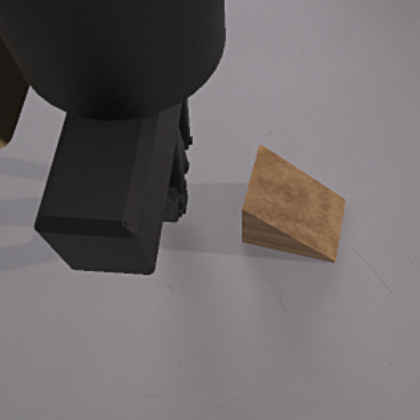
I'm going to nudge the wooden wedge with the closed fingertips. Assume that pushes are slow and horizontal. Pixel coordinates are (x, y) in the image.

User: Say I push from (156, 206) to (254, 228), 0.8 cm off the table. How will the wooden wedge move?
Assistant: It slides, and turns counterclockwise by about 10° (seen from above).
